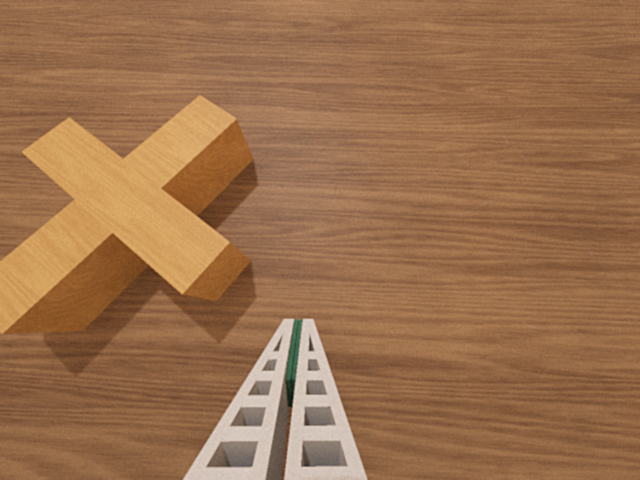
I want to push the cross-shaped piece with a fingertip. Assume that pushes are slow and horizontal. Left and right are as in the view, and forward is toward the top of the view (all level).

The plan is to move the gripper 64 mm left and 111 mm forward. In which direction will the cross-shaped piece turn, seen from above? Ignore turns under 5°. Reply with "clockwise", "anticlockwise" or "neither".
anticlockwise

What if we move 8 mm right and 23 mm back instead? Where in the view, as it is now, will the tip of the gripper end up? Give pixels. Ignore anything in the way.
[315, 390]

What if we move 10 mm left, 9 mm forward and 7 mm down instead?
[281, 311]

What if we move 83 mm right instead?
[486, 331]
